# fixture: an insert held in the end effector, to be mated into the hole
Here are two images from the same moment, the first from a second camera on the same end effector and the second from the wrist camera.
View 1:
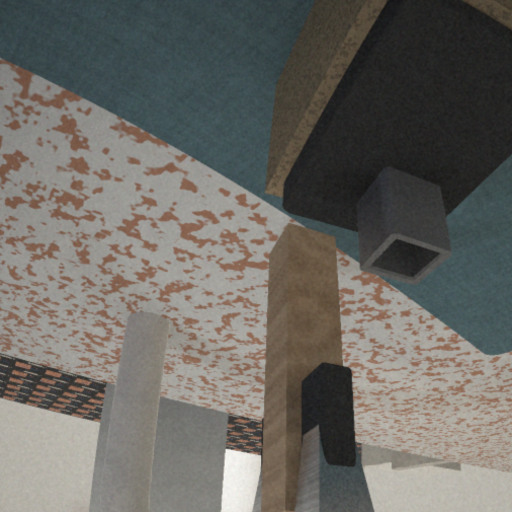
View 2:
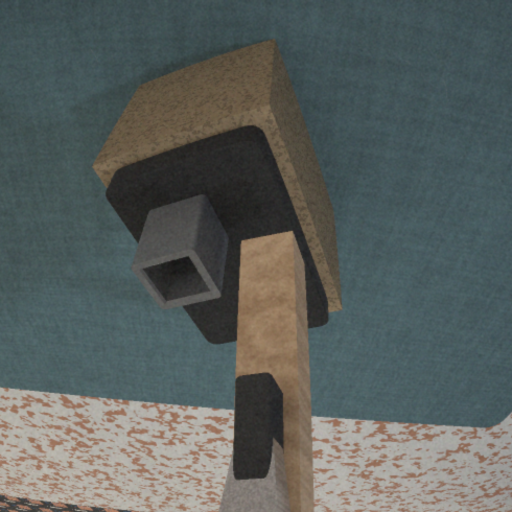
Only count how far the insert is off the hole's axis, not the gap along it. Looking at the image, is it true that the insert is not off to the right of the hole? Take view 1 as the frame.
Yes
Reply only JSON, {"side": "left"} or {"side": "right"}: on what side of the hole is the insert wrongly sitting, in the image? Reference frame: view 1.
{"side": "left"}
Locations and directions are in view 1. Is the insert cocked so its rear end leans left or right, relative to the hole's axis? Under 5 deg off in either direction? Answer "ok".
ok
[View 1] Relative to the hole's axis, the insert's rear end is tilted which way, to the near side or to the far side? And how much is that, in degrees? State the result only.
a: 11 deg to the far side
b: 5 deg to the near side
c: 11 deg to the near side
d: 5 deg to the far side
b
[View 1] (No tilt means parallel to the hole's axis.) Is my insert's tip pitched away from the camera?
Yes.
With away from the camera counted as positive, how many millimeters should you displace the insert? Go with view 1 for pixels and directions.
12 mm
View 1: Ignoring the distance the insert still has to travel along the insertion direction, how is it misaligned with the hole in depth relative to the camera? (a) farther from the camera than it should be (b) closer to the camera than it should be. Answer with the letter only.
b
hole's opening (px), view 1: x=405, y=261
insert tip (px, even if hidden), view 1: x=301, y=243
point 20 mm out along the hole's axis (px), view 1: x=410, y=319
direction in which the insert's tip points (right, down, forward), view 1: [0.01, -0.89, 0.45]
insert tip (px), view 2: x=273, y=250
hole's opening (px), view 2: x=176, y=281
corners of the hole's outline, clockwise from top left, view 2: x=141, y=270, x=188, y=257, x=210, y=292, x=166, y=302
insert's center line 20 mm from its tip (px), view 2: x=274, y=309
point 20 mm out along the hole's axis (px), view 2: x=165, y=333
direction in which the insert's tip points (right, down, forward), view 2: [0.01, -0.89, 0.45]
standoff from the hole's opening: 0.001 m
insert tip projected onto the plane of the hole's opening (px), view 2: x=273, y=248
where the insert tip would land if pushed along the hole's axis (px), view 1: x=301, y=240
